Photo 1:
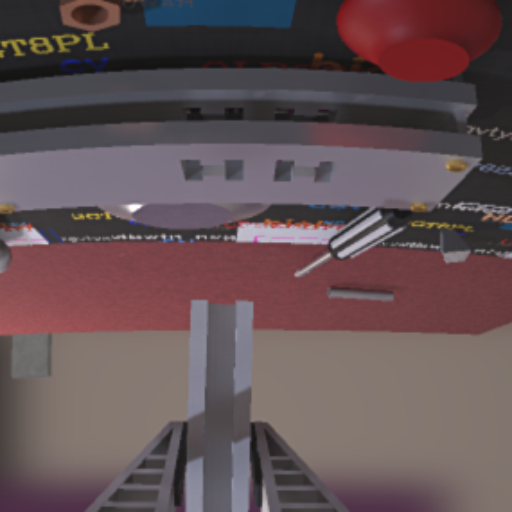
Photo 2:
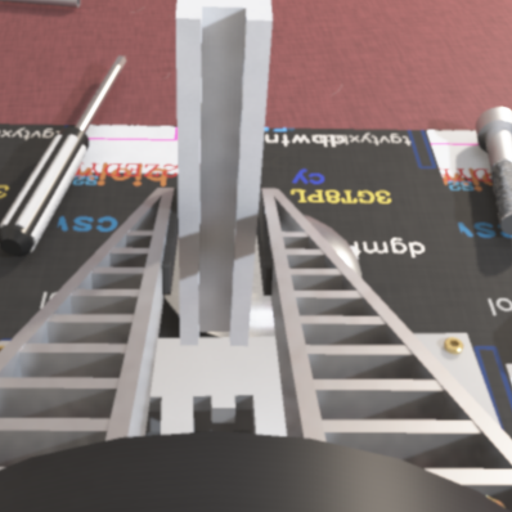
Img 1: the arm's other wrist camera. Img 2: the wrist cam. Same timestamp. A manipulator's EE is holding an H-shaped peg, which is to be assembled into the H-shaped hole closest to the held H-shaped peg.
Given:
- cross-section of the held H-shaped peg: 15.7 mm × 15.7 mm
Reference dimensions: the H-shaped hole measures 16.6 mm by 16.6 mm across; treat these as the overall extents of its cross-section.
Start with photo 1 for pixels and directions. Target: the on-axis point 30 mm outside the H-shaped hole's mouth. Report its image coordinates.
(211, 275)

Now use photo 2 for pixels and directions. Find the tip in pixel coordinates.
(214, 319)

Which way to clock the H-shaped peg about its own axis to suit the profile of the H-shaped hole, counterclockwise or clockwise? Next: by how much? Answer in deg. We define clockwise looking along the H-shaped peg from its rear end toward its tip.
2° counterclockwise

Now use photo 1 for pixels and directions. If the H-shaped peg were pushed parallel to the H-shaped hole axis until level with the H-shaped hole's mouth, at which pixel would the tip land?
(223, 170)

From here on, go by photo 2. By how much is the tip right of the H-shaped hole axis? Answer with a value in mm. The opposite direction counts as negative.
-3

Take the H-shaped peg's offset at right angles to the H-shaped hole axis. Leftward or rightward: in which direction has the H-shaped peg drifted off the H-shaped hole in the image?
Leftward

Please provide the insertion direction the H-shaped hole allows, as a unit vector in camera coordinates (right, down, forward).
[-0.01, 0.78, 0.63]

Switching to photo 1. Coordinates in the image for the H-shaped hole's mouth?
(213, 170)

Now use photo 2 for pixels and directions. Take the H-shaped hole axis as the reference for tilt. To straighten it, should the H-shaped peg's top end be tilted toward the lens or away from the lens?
Away from the lens, 3 degrees.

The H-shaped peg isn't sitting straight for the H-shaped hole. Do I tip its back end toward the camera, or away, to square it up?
Away

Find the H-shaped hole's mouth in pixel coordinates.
(224, 420)

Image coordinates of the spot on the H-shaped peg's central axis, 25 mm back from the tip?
(216, 244)

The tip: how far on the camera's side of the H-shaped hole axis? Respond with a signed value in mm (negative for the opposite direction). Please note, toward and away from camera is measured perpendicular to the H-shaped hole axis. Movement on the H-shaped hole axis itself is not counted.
0

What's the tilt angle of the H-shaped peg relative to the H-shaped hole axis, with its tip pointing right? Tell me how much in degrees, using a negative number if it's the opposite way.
-1

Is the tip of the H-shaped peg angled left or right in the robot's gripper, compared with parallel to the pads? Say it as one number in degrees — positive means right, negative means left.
-1

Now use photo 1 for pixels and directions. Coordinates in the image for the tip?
(222, 307)

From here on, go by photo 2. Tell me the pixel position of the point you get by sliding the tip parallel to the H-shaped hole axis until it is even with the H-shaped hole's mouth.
(213, 420)

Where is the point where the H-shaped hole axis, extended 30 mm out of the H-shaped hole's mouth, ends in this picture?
(225, 343)

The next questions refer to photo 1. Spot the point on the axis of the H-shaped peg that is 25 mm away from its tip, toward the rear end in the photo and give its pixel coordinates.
(219, 401)

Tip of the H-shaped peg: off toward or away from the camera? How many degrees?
Away, 3°

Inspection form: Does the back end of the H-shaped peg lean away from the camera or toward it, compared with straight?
The back end leans 3° toward the camera.

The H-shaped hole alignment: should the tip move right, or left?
Left

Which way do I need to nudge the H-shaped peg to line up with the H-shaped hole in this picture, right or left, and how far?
Left, 3 mm
